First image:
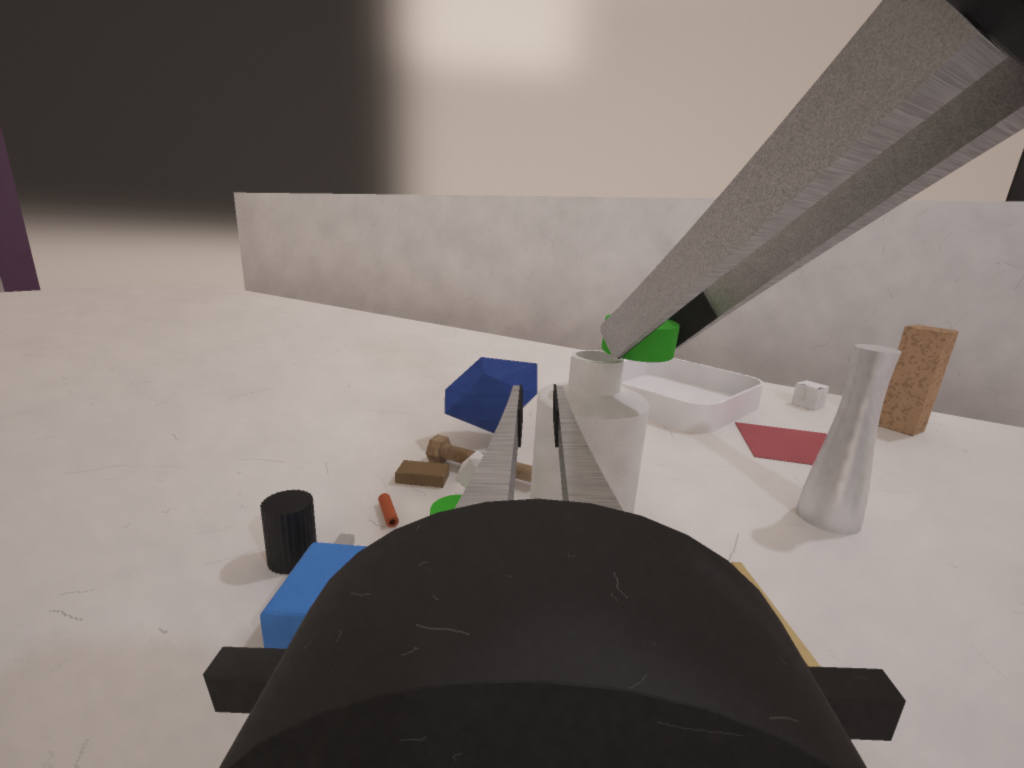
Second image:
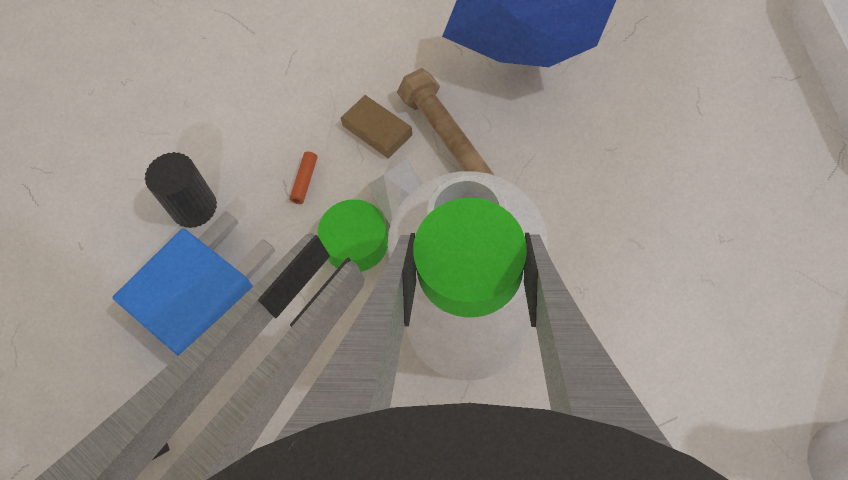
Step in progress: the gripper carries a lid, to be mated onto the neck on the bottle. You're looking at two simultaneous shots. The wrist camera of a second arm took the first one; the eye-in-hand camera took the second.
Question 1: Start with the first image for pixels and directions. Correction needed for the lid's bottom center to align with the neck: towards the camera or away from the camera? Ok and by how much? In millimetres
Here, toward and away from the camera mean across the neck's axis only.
away, 13.4 mm
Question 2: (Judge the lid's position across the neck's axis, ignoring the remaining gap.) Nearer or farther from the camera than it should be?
nearer
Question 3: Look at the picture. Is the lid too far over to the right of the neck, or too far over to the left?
right
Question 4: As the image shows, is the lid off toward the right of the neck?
Yes
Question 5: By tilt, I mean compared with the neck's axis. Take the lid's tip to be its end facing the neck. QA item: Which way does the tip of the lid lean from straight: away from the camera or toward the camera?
The tip leans 2° away from the camera.
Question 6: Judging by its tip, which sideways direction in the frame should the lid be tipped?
Right
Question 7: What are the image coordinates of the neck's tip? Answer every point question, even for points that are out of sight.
(597, 355)
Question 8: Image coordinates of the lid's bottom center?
(636, 352)
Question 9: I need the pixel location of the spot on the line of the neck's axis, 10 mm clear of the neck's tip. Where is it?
(600, 333)
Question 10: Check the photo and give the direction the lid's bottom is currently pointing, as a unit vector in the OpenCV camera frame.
[-0.07, 0.94, 0.34]
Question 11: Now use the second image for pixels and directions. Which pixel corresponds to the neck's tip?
(466, 209)
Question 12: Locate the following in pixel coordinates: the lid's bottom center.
(469, 266)
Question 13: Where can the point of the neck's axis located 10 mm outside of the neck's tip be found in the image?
(466, 192)
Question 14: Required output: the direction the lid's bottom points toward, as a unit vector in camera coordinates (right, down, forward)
[0.06, 0.40, 0.92]
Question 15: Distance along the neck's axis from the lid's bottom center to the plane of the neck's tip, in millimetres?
6.3 mm
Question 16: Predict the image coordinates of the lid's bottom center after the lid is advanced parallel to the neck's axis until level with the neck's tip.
(469, 276)
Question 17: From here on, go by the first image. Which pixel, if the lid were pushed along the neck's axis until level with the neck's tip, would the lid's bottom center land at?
(634, 367)
